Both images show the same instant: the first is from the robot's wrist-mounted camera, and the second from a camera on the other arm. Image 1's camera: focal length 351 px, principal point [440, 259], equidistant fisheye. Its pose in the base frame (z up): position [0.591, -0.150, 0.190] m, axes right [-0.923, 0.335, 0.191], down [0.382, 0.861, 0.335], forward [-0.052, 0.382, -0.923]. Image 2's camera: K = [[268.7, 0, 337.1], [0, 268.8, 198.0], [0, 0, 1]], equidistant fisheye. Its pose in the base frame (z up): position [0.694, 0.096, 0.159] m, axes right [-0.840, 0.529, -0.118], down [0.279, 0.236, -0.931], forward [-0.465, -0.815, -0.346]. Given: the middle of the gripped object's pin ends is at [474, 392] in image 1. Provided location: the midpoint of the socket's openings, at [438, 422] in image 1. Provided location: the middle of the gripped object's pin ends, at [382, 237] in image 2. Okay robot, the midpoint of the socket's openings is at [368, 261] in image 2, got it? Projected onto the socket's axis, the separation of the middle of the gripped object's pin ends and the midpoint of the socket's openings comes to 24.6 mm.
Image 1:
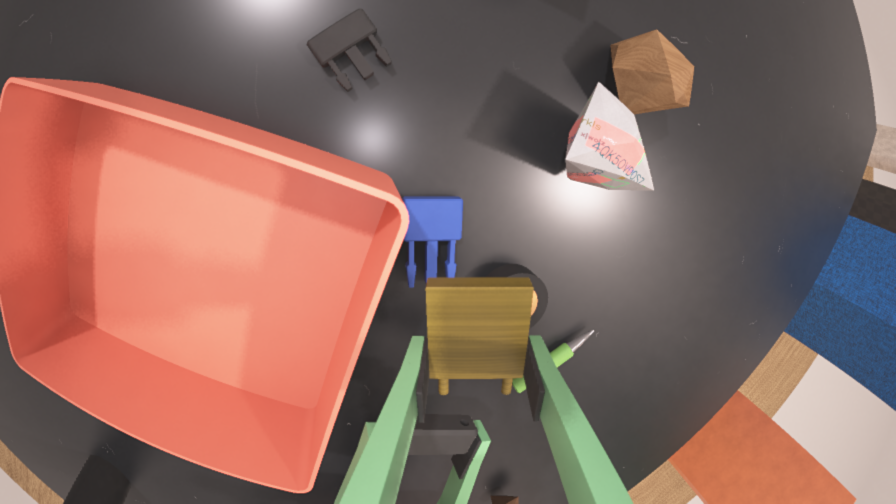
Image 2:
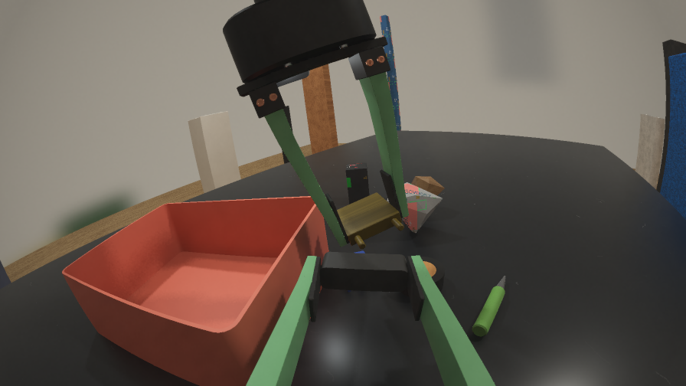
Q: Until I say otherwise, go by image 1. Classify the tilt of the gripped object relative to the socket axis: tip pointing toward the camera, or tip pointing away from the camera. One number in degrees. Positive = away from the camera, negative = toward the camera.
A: +11

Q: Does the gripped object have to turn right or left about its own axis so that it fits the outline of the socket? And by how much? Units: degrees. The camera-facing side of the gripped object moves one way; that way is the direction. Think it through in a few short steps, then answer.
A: Across its tip, its midline runs from [438, 392] to [510, 392]
Matched to the socket, that would run from [440, 400] to [507, 384]
So it's rolled about 19° left
Answer: Right, 19 degrees

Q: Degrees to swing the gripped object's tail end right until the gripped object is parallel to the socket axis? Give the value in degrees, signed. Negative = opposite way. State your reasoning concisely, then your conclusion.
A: Tip at [474, 392]
50 mm back along its center line: [478, 301]
If it were straight, that would be at [517, 303]
The difference has a component of 35.6 px left
At about 2.41 px/mm, that's 35.6 / 2.41 = 14.8 mm
Its tail end leans asin(14.8 / 50) = 17° that way, so its tip points right
Answer: +17
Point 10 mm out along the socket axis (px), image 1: [445, 409]
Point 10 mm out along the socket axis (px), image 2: [368, 252]
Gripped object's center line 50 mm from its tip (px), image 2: [359, 210]
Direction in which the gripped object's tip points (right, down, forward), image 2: [0.24, 0.33, -0.91]
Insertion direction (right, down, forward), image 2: [-0.12, 0.37, -0.92]
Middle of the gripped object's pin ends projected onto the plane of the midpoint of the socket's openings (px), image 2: [383, 257]
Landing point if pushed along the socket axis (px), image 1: [457, 427]

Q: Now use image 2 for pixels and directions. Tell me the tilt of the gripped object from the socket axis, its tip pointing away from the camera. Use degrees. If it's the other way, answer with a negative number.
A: 0

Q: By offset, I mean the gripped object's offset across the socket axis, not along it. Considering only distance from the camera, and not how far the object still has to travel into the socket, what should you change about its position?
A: Move it farther from the camera
